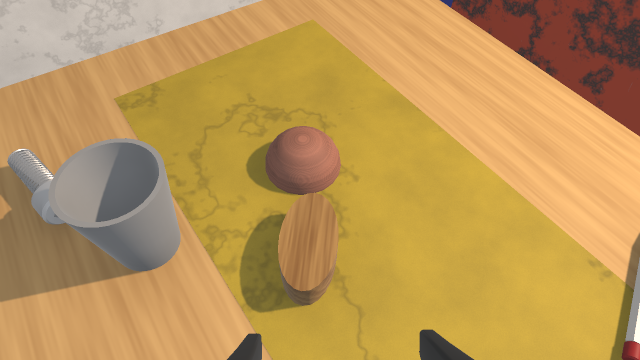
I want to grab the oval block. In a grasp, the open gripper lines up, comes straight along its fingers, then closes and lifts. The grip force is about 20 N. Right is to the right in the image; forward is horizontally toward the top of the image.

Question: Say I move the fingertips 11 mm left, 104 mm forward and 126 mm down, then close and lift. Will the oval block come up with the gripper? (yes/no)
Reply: yes

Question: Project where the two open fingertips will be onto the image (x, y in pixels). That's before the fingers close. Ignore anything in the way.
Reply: [275, 246] and [350, 245]
